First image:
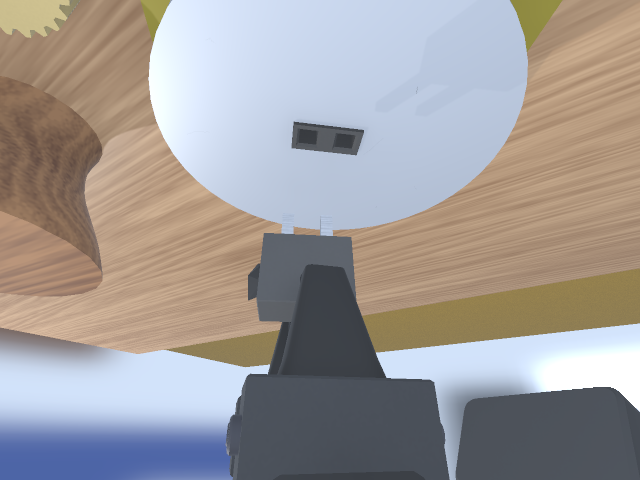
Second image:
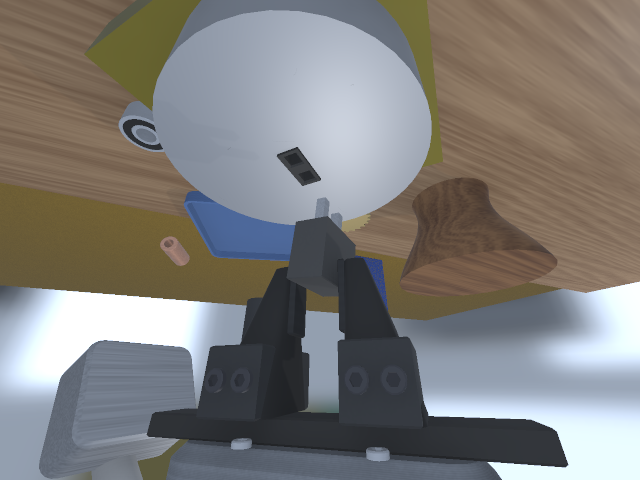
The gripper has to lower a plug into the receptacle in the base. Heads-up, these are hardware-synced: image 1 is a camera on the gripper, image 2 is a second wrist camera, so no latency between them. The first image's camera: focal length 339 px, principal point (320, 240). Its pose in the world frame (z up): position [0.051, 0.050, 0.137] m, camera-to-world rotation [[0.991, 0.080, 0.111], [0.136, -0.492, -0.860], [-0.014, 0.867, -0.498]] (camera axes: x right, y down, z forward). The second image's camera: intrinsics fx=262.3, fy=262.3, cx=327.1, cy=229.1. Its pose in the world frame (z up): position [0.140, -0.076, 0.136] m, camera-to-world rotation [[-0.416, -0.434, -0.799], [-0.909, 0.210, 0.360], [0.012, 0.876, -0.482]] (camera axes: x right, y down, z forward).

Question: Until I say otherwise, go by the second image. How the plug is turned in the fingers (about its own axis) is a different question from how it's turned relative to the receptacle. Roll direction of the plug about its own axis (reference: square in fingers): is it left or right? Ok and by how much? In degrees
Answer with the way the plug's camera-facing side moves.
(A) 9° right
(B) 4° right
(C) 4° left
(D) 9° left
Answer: D
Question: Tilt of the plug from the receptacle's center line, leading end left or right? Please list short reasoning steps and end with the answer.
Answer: Leading end at (330, 208)
30 mm back along its center line: (323, 280)
If it were straight, that would be at (331, 280)
The difference has a component of 8.6 px left
At about 2.84 px/mm, that's 8.6 / 2.84 = 3.0 mm
Its rear end leans asin(3.0 / 30) = 6° that way, so its leading end points right
Answer: Right
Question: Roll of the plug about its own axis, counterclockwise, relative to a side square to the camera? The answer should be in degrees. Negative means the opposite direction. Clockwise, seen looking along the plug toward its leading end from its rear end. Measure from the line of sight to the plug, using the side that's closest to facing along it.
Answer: 30
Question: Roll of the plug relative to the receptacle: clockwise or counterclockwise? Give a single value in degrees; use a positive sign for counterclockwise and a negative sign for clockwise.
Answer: 3
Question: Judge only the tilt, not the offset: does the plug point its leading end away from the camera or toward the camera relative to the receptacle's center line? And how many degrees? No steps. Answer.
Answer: Toward, 3°
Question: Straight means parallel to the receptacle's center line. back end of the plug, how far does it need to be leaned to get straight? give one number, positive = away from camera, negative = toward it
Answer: -3°
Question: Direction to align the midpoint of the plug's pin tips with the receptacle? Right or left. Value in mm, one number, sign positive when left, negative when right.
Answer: 13.1
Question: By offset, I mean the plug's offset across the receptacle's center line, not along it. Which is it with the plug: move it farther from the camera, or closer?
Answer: Move it farther from the camera, 2.1 mm.
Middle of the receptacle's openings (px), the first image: (326, 140)
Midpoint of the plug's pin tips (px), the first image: (307, 217)
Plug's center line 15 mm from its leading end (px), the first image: (306, 257)
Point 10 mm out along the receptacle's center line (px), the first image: (326, 164)
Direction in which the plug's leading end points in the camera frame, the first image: [-0.01, -0.81, 0.59]
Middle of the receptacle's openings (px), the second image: (300, 169)
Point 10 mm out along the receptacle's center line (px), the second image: (299, 186)
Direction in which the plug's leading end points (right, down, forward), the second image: [0.09, -0.89, 0.44]
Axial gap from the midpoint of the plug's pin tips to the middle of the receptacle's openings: 22.0 mm
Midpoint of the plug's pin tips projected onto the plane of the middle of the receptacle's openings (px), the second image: (329, 166)
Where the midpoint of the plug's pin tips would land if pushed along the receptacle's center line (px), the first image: (309, 165)
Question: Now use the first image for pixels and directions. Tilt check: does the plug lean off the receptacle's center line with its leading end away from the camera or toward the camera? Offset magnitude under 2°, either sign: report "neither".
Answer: Away
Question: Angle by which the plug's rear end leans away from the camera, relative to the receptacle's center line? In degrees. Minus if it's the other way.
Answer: -6
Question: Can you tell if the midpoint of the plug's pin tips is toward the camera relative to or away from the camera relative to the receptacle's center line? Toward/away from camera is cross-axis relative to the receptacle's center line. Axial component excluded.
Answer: Away
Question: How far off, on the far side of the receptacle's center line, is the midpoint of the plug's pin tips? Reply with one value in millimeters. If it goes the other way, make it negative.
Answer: 12.1
